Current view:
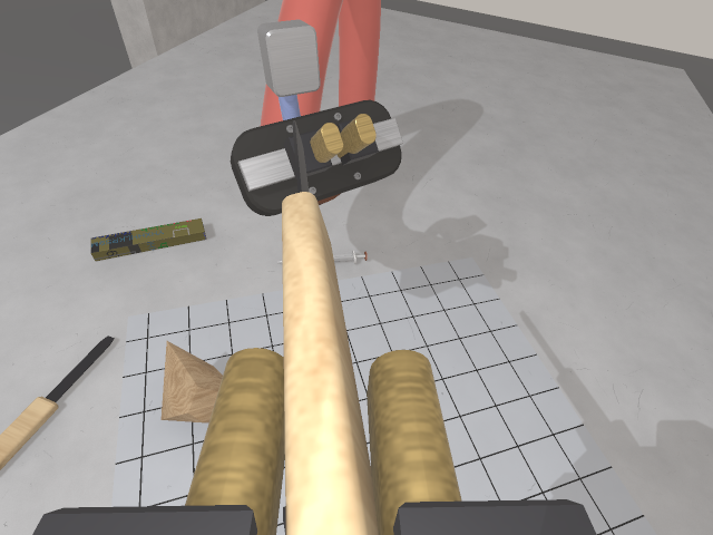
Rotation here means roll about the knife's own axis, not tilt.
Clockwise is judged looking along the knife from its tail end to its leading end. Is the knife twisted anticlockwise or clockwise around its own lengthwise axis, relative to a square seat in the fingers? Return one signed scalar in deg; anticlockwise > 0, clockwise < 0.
16

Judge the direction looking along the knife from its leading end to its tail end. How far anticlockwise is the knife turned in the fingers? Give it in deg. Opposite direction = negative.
-16

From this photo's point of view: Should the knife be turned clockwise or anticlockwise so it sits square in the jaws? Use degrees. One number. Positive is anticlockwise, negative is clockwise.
-16

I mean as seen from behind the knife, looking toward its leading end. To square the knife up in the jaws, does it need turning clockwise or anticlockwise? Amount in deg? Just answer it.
clockwise, 16°
